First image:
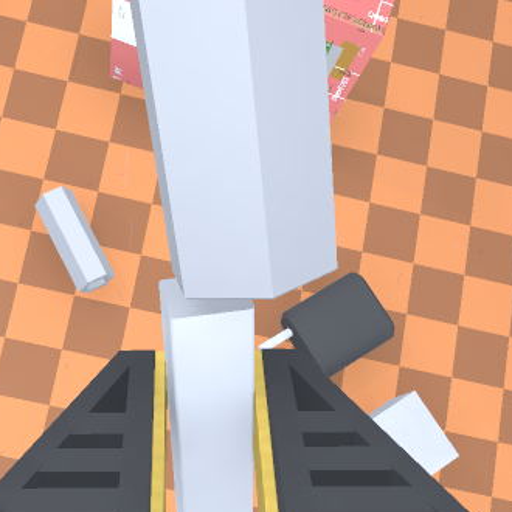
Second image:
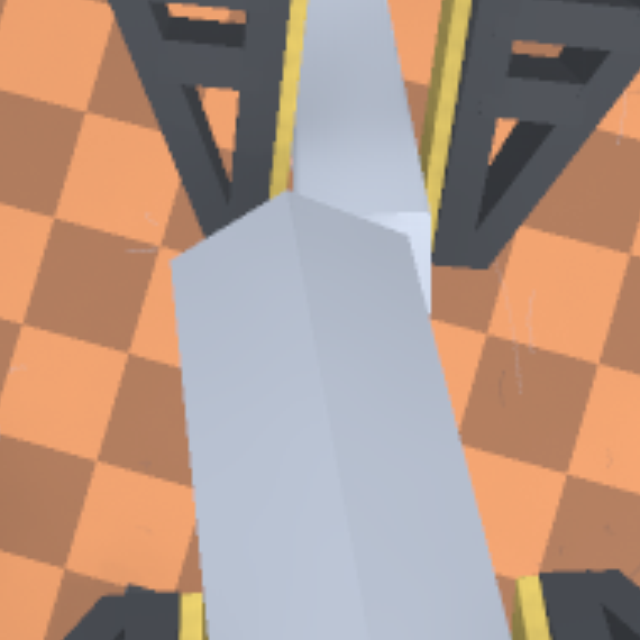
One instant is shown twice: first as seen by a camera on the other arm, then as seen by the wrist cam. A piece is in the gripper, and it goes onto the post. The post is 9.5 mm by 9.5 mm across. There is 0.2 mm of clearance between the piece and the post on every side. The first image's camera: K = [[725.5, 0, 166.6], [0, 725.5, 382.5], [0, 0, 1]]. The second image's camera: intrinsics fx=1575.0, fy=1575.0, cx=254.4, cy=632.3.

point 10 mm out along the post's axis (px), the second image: (375, 348)
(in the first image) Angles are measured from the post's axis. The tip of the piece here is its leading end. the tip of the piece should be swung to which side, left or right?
left
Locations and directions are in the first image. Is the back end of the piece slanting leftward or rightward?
It slants leftward.
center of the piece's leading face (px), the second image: (291, 299)
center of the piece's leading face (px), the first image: (251, 272)
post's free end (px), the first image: (205, 293)
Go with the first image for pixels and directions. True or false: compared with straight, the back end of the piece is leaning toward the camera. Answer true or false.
false
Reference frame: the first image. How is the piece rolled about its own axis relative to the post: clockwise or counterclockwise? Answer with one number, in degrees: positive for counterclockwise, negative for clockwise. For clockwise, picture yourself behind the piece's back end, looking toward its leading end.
0
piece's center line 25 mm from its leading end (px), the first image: (225, 30)
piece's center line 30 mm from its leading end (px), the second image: (346, 615)
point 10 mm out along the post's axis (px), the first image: (201, 209)
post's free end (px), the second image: (365, 274)
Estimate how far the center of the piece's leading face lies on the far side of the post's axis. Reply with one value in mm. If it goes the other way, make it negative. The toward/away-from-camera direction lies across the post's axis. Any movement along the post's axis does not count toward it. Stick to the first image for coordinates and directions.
1.9
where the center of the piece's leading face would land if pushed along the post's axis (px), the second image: (290, 288)
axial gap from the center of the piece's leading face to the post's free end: 1.6 mm
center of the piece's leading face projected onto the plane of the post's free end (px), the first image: (251, 284)
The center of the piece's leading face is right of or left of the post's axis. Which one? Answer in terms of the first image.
right
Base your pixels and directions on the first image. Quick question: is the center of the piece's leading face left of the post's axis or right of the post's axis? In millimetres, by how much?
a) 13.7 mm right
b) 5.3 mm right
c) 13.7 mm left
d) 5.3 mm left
b
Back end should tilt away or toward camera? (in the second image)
toward
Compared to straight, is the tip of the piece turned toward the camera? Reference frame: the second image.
Yes
